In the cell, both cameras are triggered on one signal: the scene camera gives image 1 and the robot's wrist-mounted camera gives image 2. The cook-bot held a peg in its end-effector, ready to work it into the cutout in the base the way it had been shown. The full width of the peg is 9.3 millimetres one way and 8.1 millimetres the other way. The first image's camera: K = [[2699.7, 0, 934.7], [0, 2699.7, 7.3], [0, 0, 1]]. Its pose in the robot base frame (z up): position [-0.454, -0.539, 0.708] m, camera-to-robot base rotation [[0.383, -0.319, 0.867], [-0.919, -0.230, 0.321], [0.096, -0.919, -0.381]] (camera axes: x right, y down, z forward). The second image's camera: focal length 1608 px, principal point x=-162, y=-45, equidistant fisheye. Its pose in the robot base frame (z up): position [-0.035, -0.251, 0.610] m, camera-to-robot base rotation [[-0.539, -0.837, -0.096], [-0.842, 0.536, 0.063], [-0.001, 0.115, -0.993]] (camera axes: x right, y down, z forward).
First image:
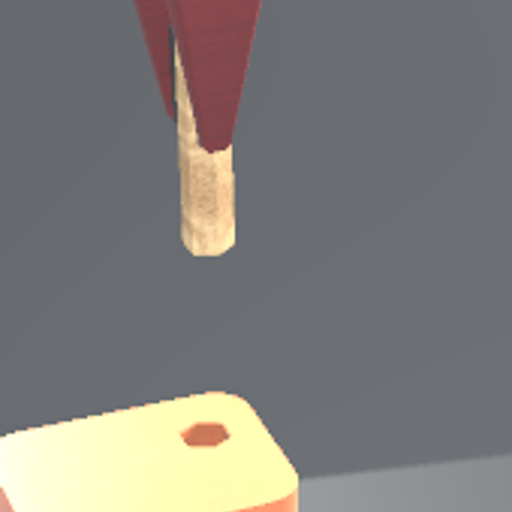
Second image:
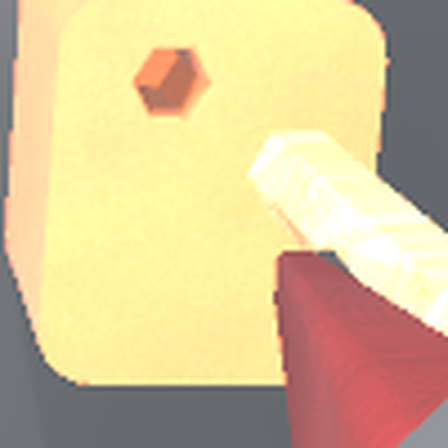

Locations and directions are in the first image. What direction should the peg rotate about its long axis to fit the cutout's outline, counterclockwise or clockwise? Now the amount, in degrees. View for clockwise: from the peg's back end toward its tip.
Clockwise, 4°
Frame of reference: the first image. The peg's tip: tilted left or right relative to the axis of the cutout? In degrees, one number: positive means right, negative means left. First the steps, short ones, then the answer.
Tip at x=209, y=246
10 mm back along its center line: x=207, y=198
If it were straight, that would be at x=208, y=197
The difference has a component of 1.5 px left
At about 5.68 px/mm, that's 1.5 / 5.68 = 0.3 mm
Its back end leans asin(0.3 / 10) = 2° that way, so its tip points right
Final answer: +2
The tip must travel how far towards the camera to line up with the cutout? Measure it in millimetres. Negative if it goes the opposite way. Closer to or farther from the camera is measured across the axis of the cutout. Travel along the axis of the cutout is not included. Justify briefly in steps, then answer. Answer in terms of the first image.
The first image: tip at x=209, y=246, cutout at x=205, y=434
The second image: tip at x=292, y=169, cutout at x=173, y=84
Let g be the gap along the axis, d the offset away from the first image's camera, and s the offset to the right in the first image
s ≈ 1.0 mm
In the first image it looks 34.1 mm out along the axis: 0.85 g + 0.53 d = 34.1
In the second image it looks 13.9 mm out along the axis: 0.28 g - 0.89 d - 0.37 s = 13.9
Solving: g = 41.9 mm, d = -2.9 mm
Final answer: -2.9
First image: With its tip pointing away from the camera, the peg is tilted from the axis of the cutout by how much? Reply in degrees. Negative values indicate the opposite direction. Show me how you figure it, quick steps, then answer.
If it were straight, the peg would be seen about 62° from end-on
It's seen about 59° from end-on
Its back end leans 62 - 59 = 3° towards the camera, so its tip points away from the camera
Final answer: +3
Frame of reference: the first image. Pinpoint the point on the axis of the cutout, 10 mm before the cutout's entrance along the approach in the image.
x=204, y=388
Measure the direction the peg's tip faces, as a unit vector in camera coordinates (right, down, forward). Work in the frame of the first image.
[-0.08, 0.90, 0.43]
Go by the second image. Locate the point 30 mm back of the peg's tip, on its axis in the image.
x=406, y=277
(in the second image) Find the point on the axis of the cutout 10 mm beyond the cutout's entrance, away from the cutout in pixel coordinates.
x=191, y=101
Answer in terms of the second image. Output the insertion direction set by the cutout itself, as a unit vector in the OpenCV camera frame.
[0.00, -0.12, 0.99]
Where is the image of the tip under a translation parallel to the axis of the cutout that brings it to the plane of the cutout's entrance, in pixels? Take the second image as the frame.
x=197, y=84
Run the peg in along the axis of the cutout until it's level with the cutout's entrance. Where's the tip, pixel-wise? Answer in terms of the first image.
x=210, y=442
